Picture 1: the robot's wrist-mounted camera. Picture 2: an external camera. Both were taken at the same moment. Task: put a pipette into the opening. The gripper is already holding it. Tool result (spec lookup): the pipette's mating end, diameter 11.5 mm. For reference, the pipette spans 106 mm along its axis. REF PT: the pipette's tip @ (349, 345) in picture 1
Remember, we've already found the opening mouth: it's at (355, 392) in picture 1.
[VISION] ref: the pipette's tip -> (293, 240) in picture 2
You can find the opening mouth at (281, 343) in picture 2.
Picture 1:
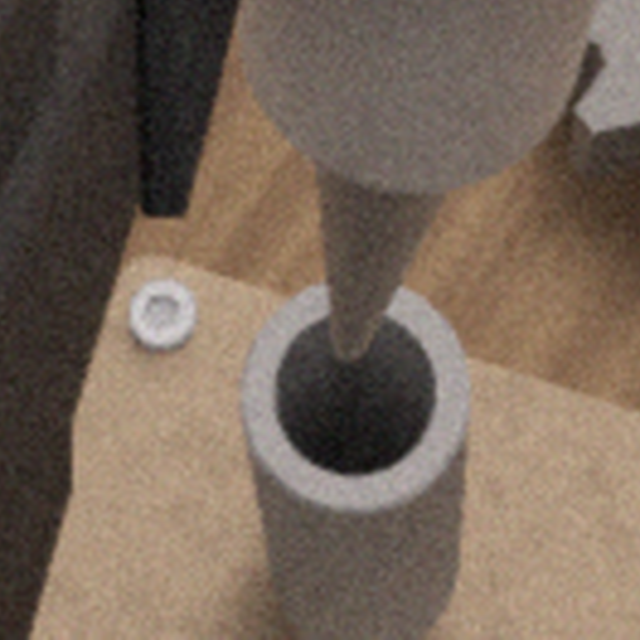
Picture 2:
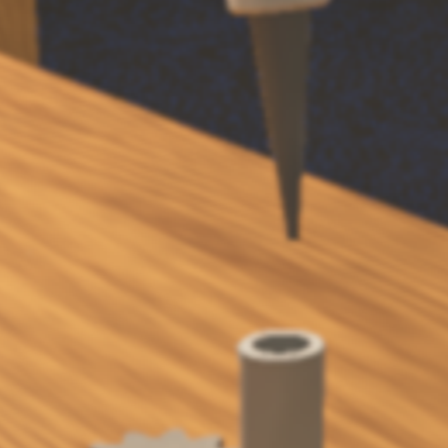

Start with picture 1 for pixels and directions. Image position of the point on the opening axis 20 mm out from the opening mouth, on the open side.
(350, 311)
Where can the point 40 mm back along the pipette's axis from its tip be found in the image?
(403, 65)
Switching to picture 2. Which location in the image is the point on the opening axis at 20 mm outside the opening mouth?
(280, 245)
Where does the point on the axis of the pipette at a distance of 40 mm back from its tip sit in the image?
(280, 25)
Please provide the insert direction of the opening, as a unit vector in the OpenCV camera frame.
[0.07, 0.89, 0.45]
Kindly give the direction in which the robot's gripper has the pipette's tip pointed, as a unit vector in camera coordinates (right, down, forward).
[0.11, 0.94, 0.32]
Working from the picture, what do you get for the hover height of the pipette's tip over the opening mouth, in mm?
21.2 mm
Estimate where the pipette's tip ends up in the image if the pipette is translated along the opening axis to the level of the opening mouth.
(293, 345)
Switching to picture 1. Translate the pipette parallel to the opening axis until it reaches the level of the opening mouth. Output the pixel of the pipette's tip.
(354, 429)
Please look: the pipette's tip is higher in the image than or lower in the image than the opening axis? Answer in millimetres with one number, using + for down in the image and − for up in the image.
+2.6
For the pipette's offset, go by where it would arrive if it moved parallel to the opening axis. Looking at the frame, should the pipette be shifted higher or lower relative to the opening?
Higher
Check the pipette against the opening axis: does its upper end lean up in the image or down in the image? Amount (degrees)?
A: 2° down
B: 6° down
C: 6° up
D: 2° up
C
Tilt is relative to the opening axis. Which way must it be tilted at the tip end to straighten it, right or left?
right
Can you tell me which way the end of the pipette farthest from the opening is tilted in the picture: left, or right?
Right
